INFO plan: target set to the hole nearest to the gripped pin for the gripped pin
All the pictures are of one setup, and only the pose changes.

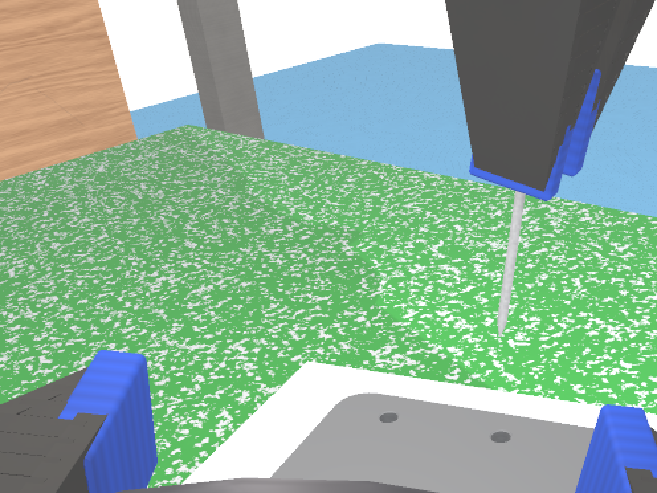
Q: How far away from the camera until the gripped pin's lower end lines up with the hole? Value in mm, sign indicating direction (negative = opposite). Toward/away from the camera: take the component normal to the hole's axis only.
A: 1
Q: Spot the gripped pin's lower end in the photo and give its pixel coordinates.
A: [499, 336]
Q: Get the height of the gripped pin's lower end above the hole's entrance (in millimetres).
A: 27 mm

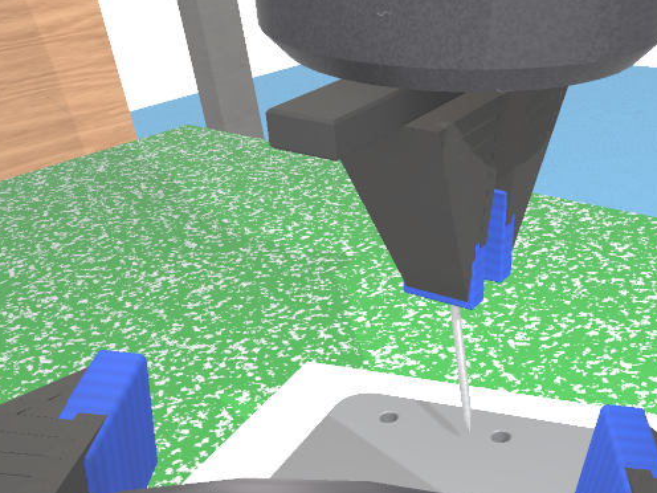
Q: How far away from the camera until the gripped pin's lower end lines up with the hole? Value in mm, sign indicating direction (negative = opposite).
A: 2
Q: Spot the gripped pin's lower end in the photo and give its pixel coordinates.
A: [469, 431]
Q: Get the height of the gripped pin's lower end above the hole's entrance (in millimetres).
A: 3 mm

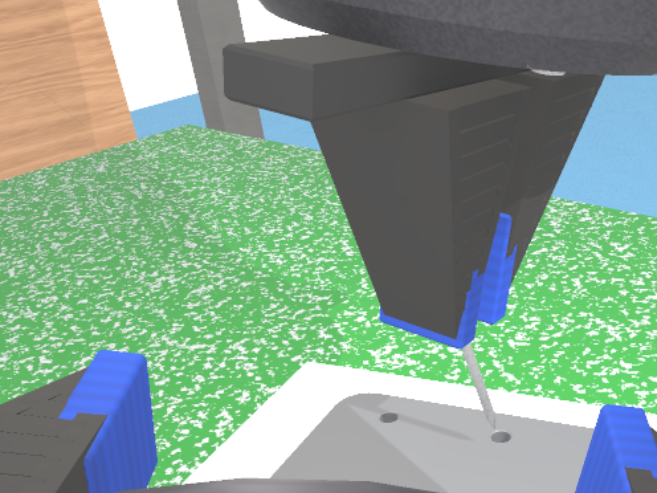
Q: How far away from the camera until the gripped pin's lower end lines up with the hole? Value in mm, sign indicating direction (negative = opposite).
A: 6
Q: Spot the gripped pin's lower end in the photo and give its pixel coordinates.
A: [494, 428]
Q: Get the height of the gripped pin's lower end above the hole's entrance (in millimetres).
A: 7 mm

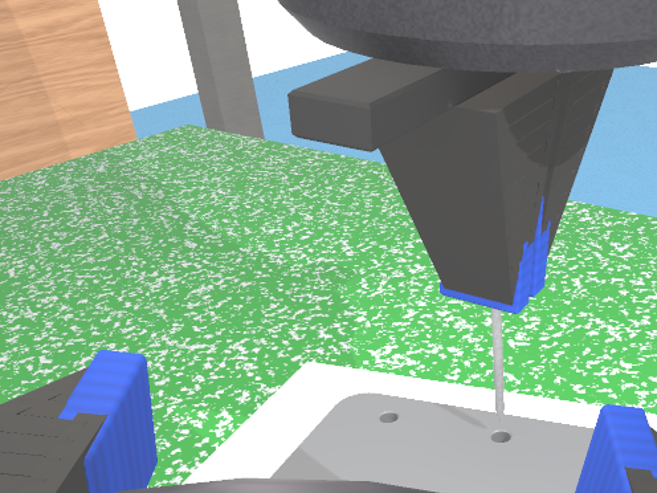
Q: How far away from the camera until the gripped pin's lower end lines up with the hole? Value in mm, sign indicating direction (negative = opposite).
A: 0
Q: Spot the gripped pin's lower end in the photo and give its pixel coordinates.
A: [500, 420]
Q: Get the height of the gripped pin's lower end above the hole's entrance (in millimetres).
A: 4 mm

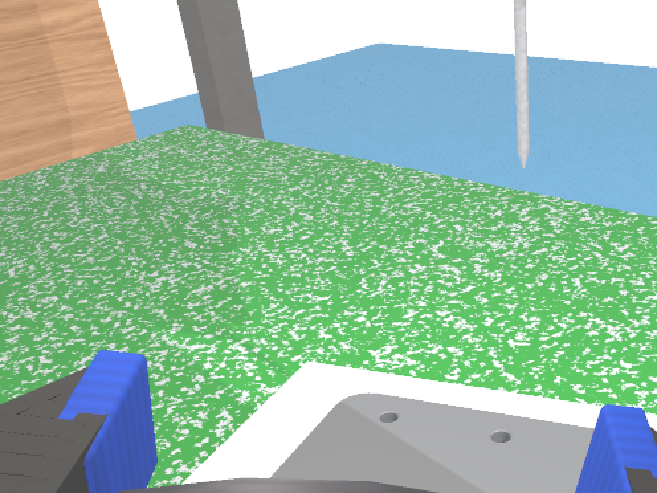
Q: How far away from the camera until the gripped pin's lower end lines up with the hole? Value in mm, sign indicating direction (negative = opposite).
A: 4
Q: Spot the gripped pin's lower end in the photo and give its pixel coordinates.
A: [523, 167]
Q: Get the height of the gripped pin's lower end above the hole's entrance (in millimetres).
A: 64 mm

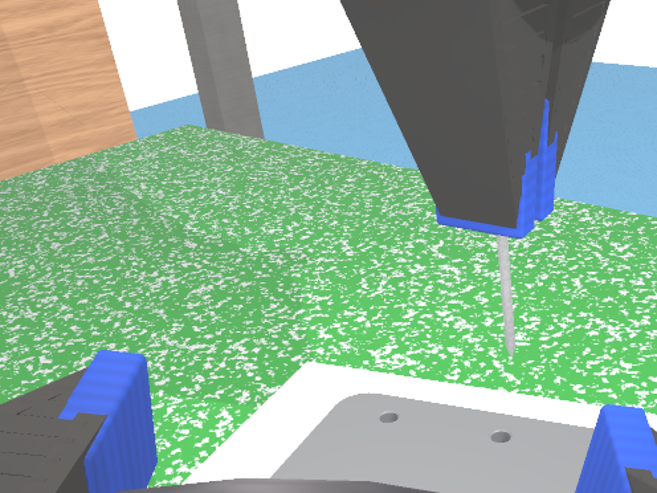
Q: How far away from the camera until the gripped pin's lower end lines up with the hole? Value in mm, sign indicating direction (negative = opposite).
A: 2
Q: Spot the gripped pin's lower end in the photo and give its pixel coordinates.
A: [511, 357]
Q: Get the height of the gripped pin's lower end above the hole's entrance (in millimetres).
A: 23 mm

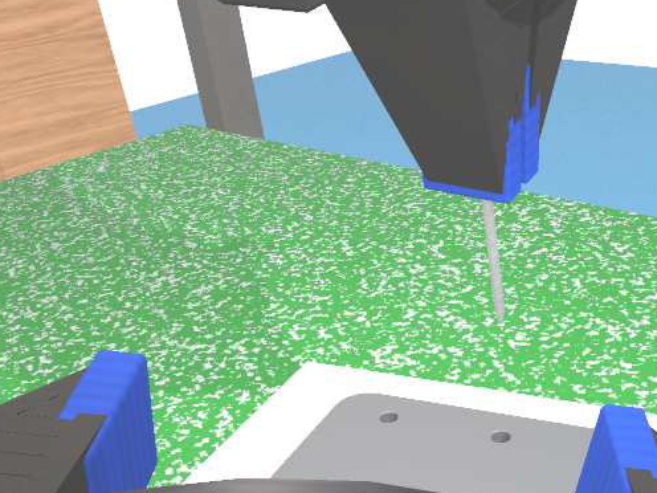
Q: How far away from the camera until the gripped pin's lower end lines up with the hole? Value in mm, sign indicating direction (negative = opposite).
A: -1
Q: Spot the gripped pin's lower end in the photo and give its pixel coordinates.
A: [501, 324]
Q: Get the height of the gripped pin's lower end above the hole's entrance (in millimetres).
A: 29 mm

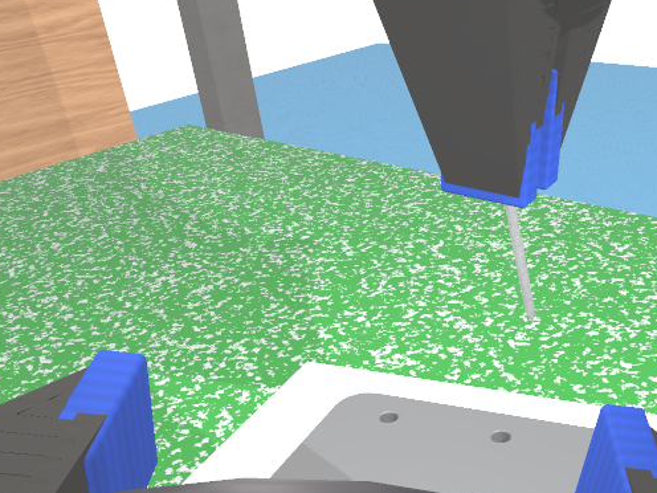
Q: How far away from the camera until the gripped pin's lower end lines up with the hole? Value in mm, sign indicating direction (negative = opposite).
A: -7
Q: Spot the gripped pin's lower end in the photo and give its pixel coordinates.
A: [532, 322]
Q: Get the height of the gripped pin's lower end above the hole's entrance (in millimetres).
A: 26 mm
